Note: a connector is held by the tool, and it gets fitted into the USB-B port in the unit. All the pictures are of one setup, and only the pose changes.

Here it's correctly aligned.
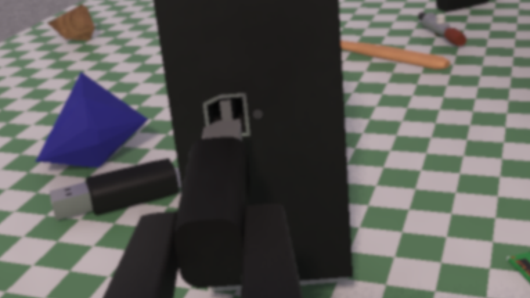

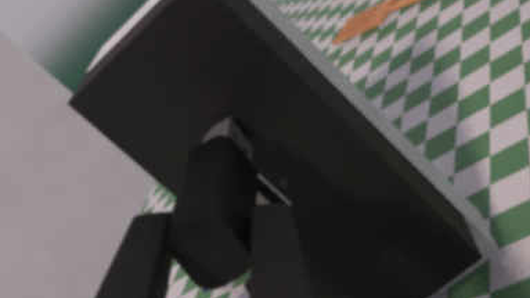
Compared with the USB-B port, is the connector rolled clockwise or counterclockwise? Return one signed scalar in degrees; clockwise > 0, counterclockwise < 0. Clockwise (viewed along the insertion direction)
10.8
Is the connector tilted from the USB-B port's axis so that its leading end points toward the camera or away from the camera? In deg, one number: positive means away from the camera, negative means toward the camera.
0.8
